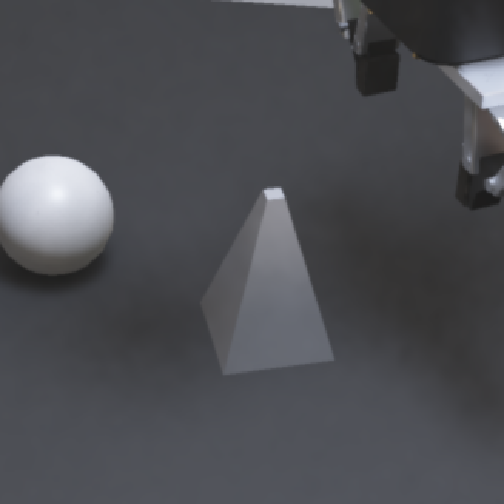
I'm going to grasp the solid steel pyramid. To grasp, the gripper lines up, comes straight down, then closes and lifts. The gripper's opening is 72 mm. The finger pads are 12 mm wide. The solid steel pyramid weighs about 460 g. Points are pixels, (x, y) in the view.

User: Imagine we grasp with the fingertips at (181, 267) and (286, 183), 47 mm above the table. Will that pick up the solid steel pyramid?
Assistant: No.
